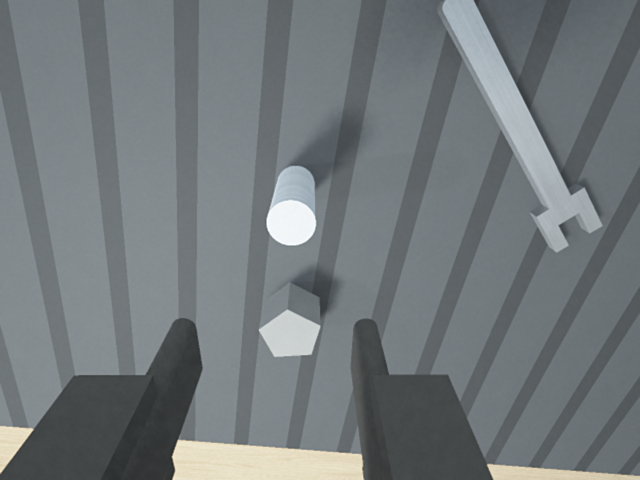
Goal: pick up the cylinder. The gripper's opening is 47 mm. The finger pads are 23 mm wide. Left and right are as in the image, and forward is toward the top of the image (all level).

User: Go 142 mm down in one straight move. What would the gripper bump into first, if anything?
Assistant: Nothing
